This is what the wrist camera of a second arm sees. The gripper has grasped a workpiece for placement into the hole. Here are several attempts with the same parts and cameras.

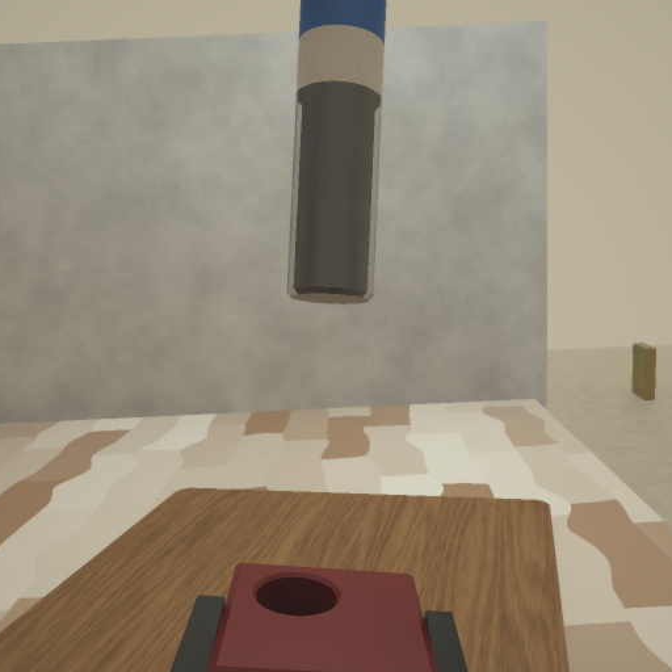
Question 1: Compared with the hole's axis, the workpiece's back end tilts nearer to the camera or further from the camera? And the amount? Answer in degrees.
13° further
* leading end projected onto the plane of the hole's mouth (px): [302, 608]
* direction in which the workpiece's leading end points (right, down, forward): [-0.04, 1.00, -0.05]
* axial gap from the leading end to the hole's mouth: 60.5 mm

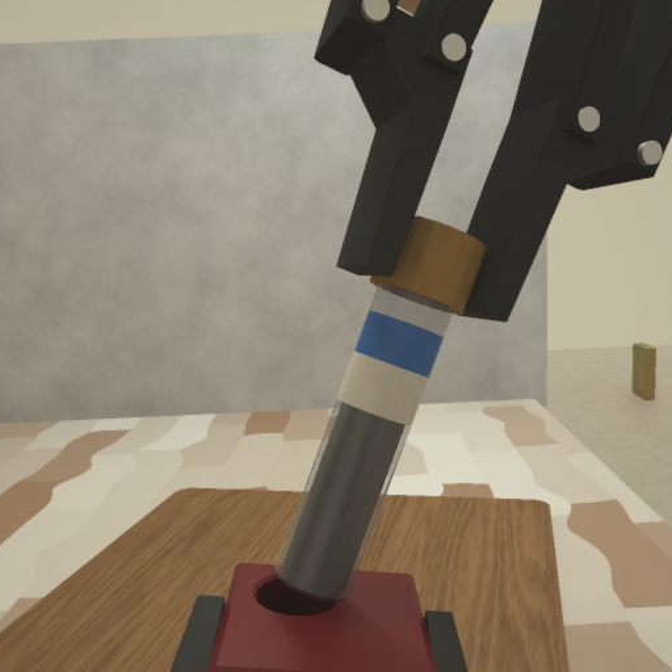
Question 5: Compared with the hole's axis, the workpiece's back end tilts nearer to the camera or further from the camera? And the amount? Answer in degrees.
8° further
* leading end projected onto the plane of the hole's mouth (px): [309, 599]
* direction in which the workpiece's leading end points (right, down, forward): [-0.34, 0.94, 0.01]
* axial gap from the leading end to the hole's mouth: 3.1 mm

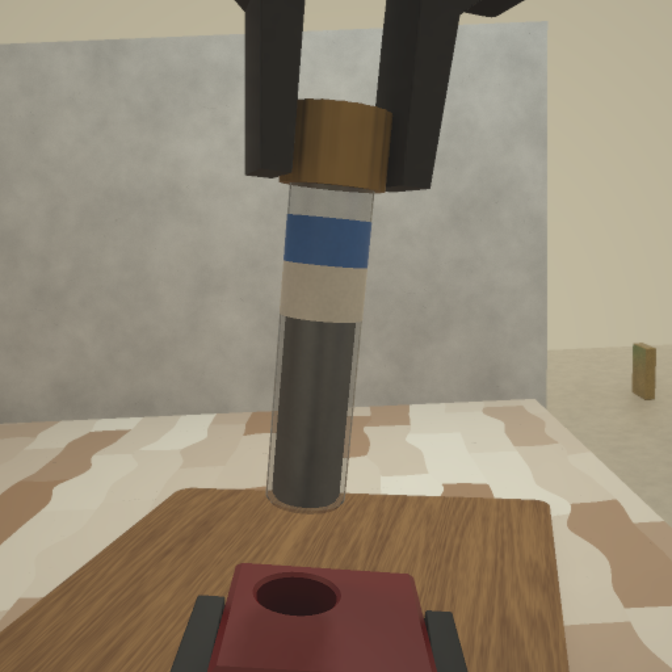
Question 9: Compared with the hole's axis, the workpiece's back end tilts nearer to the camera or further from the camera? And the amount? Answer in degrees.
0°
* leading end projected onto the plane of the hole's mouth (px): [297, 592]
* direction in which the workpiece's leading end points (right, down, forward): [-0.10, 0.98, 0.17]
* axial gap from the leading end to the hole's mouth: 19.8 mm

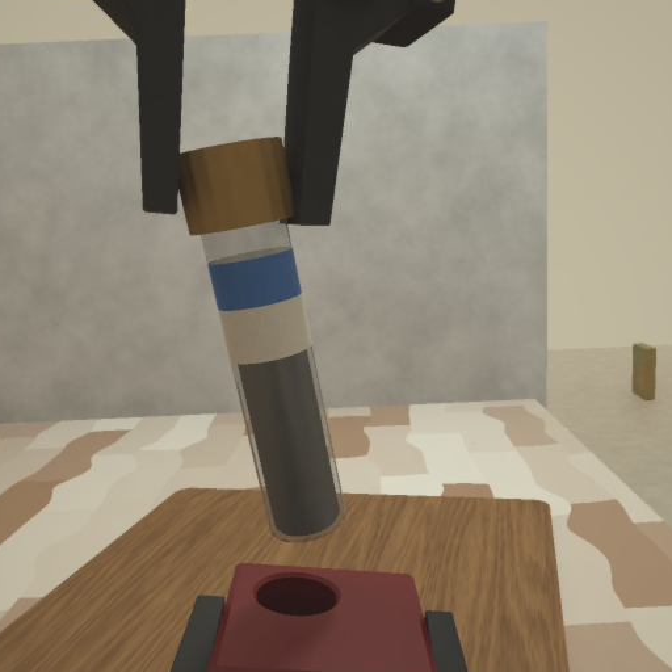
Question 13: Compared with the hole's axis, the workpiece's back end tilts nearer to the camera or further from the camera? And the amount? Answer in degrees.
4° nearer
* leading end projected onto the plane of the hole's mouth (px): [303, 588]
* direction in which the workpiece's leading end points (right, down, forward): [0.18, 0.95, 0.25]
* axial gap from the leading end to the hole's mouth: 13.9 mm

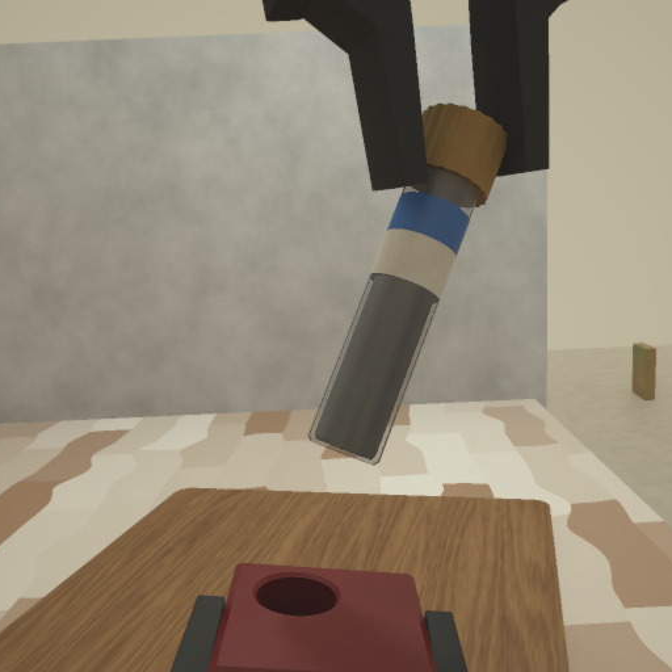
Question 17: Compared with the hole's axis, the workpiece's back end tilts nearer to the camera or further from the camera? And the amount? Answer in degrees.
16° further
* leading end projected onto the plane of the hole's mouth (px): [329, 581]
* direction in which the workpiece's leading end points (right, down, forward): [-0.36, 0.93, -0.12]
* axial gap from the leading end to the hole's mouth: 28.2 mm
